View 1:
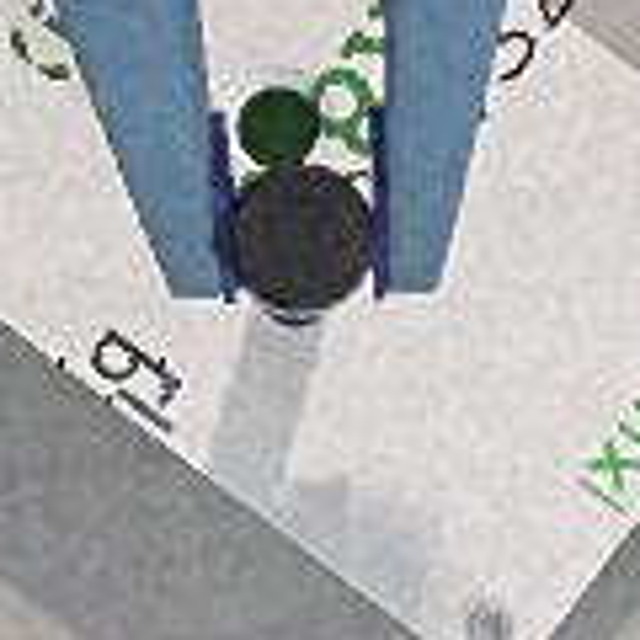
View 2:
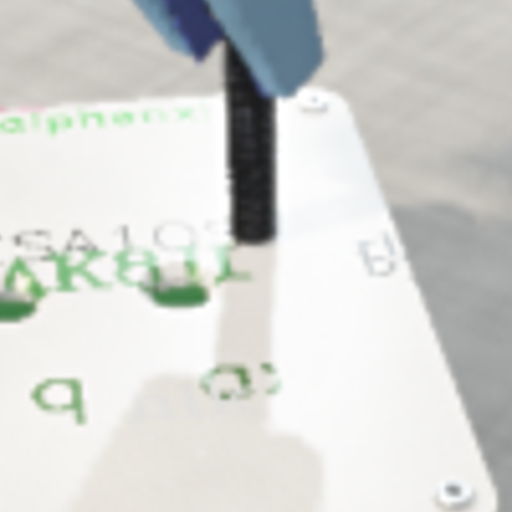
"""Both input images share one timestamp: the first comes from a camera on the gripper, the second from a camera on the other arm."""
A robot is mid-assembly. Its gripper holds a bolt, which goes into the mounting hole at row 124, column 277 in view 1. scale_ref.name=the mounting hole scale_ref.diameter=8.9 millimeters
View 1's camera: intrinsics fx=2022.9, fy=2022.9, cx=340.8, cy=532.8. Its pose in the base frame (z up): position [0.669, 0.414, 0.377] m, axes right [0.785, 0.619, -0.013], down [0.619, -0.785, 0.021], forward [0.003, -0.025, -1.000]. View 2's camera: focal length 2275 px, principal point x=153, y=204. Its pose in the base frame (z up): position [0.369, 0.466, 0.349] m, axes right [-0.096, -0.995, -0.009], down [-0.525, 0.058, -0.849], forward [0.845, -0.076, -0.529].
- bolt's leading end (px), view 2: x=254, y=233
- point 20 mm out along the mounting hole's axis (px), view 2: x=180, y=165
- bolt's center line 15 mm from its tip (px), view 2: x=251, y=144
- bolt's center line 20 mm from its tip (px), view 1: x=298, y=268

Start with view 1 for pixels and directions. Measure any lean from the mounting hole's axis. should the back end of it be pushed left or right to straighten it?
left

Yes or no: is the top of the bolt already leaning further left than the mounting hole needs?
no

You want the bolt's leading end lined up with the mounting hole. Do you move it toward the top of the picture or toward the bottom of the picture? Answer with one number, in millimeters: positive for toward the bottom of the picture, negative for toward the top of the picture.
-17.2

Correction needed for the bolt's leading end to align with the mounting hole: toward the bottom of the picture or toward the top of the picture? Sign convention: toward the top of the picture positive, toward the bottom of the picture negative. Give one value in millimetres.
17.2
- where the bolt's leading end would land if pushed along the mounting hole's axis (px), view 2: x=254, y=234
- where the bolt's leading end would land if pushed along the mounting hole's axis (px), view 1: x=296, y=290
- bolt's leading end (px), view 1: x=296, y=290
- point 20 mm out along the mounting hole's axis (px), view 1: x=267, y=85

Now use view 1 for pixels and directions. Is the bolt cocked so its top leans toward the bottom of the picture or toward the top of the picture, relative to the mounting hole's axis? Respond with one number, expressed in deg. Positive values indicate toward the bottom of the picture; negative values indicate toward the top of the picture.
-0.2

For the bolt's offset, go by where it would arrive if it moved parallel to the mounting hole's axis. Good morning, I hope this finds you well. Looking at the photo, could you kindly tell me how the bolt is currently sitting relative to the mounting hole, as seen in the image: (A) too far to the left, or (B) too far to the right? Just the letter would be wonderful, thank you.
B

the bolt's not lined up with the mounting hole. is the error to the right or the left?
to the right
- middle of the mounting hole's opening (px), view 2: x=180, y=285

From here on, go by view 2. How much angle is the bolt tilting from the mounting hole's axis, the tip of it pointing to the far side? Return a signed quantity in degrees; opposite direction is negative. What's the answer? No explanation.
-1.7

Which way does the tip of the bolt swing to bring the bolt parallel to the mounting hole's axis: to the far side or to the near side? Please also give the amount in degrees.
1.7° to the far side
